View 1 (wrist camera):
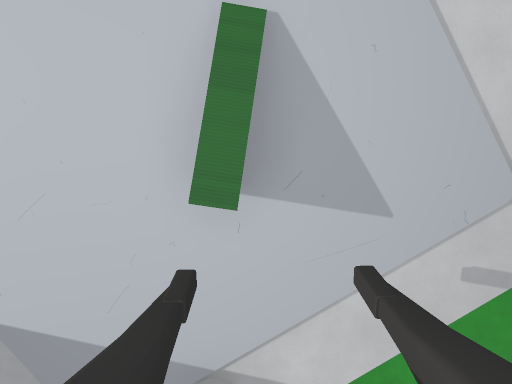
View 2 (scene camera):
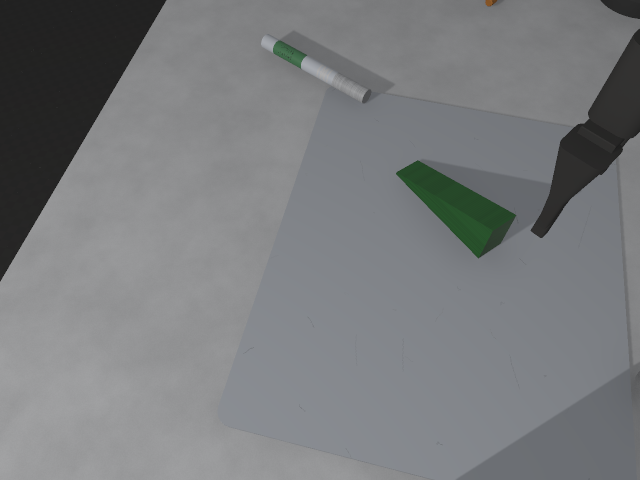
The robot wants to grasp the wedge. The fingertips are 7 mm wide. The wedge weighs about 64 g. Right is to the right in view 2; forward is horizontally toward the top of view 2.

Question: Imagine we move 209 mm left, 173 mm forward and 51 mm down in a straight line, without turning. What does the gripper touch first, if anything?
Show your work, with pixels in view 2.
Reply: Path of the gripper's tip: (569, 199) to (302, 89)
Height above the table: 73 mm to 22 mm
Nothing is in the way.
Answer: Nothing
